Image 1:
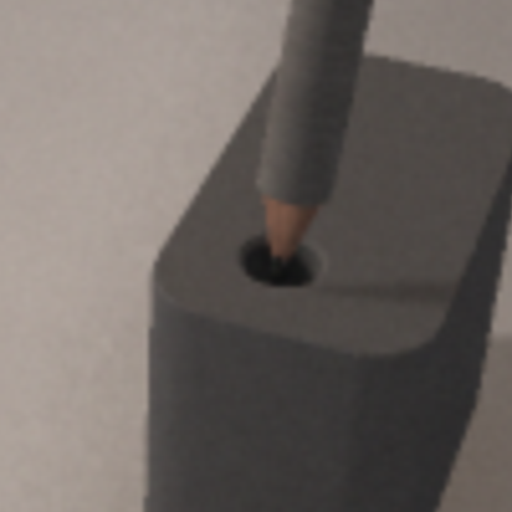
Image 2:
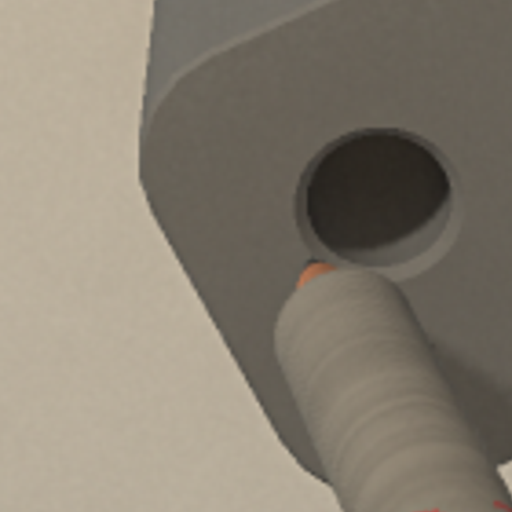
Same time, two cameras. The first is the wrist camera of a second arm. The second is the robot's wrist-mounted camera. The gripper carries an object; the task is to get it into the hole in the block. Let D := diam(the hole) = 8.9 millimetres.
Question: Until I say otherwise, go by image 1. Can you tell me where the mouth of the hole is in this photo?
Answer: (283, 259)
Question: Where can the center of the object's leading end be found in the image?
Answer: (277, 272)
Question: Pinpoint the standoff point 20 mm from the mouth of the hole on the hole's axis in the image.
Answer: (296, 108)
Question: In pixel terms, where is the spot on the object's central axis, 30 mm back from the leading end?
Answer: (328, 17)
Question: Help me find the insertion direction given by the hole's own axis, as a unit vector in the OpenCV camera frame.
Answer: [-0.01, 0.76, 0.65]
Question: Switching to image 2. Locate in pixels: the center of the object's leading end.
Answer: (311, 264)
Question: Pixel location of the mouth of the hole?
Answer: (379, 205)
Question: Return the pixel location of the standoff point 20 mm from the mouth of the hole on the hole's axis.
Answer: (388, 349)
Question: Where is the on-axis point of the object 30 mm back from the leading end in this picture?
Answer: (416, 482)
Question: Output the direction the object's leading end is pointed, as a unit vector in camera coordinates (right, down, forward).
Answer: [-0.30, -0.32, 0.90]
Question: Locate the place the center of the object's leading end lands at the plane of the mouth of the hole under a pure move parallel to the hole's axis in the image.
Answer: (311, 251)
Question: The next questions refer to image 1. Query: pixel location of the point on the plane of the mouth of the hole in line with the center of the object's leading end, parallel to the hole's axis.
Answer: (276, 286)
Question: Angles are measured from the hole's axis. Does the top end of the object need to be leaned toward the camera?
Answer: Yes
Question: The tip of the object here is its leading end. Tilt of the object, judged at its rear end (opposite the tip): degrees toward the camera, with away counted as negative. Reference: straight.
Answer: -9°
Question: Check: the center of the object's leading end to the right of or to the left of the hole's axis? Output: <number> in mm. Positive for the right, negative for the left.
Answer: -0.5
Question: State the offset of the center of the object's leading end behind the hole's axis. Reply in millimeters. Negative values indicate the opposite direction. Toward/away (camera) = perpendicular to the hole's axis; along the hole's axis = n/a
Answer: -5.1
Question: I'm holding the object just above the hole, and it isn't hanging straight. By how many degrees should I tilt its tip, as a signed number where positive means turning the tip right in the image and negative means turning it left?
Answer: 5°
